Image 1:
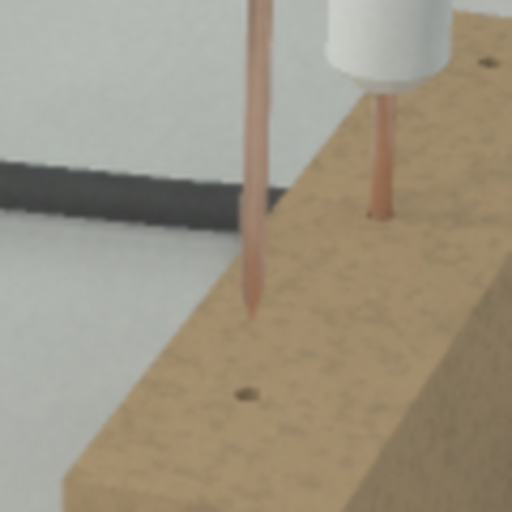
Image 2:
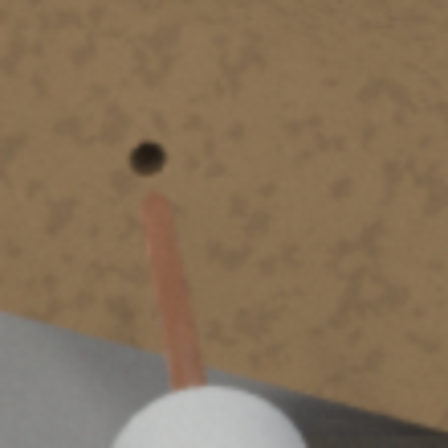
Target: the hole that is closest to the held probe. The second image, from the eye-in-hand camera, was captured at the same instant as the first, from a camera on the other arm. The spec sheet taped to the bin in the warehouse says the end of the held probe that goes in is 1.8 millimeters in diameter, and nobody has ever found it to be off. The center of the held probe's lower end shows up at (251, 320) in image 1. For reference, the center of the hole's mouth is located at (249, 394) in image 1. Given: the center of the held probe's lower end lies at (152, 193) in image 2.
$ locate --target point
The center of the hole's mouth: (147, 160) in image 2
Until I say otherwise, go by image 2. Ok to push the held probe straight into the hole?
Yes. It's lined up and straight, so slide it straight in.
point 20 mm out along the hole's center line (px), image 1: (256, 147)
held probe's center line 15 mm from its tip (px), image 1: (256, 132)
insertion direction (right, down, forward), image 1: [0.01, 0.83, 0.55]
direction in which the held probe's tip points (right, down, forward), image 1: [0.01, 0.84, 0.55]
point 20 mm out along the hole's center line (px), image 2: (169, 276)
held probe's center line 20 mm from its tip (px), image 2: (176, 317)
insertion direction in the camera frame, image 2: [0.01, -0.40, 0.92]
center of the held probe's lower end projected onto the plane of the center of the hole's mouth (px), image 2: (146, 160)
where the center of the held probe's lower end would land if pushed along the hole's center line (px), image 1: (249, 394)
